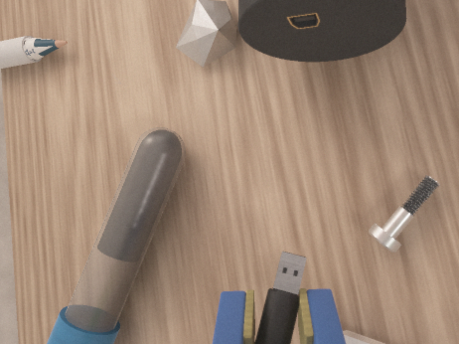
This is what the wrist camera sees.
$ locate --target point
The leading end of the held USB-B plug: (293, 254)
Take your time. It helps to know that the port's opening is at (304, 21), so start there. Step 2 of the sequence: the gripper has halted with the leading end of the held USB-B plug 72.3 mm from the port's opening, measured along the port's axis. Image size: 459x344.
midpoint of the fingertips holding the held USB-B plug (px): (276, 307)
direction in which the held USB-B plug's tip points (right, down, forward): [0.25, -0.93, 0.27]
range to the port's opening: 14.1 cm
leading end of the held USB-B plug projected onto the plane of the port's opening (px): (292, 43)
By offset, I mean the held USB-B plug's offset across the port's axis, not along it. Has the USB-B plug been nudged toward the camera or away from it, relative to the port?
Away from it
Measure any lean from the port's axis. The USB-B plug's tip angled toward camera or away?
away
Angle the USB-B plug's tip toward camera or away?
toward
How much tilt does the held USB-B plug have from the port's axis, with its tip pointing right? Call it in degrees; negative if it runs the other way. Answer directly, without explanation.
14
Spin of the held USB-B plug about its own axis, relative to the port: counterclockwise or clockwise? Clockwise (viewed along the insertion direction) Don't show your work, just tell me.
clockwise
